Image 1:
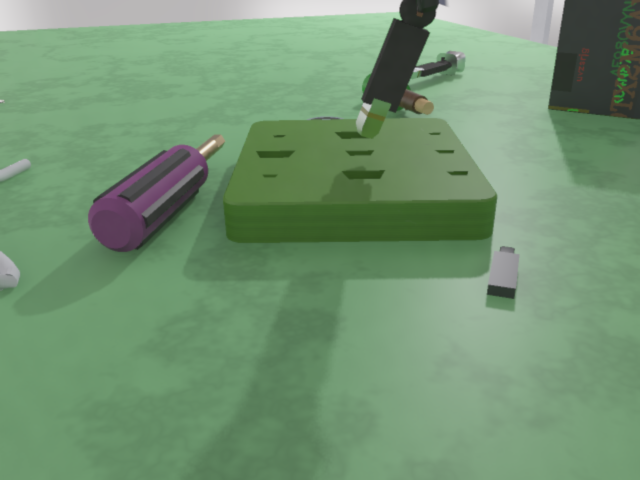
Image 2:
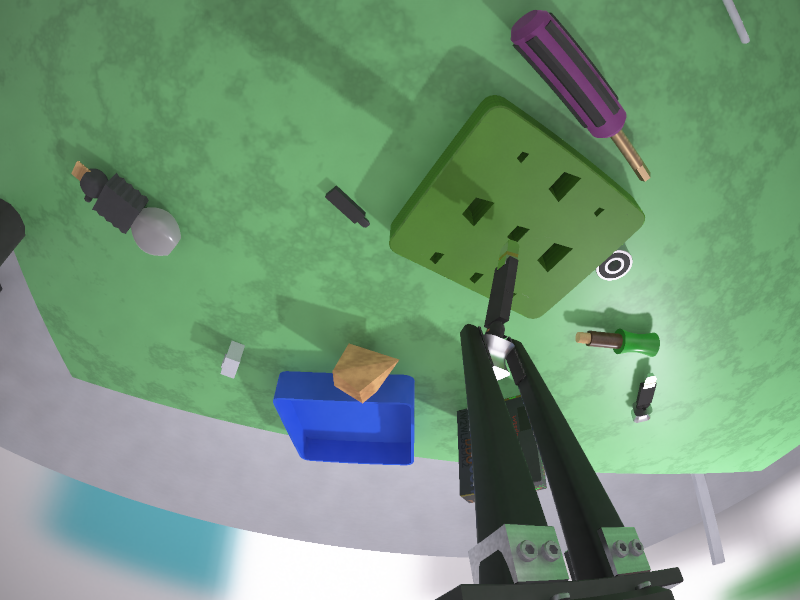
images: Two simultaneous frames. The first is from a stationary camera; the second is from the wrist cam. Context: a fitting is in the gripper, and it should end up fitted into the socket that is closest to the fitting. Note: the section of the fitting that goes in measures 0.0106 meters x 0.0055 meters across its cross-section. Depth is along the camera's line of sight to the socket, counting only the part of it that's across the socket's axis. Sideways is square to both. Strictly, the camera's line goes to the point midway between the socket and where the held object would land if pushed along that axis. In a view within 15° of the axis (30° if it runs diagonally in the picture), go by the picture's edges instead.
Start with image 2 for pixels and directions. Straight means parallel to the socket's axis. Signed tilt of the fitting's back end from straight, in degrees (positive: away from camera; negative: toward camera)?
+10°
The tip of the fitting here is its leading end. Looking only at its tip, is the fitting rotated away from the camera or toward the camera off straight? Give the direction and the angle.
Toward the camera, 10°
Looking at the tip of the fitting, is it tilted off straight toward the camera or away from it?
Toward
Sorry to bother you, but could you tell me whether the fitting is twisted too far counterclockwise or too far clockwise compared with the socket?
Counterclockwise
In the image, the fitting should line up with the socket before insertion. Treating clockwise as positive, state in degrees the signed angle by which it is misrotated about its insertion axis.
-8°
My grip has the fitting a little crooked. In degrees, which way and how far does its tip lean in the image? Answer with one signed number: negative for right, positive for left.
-18°
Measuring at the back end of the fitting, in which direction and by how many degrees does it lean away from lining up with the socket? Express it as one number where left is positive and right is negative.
+18°
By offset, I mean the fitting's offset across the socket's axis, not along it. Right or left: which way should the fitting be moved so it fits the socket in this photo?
right
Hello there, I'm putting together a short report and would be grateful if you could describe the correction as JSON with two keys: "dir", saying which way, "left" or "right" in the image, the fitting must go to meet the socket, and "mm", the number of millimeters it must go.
{"dir": "right", "mm": 4.7}
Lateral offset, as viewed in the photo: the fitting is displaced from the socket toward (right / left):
Left
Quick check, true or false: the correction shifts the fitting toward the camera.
False
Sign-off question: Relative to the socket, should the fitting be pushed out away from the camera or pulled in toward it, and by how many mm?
Out away from the camera, 2.7 mm
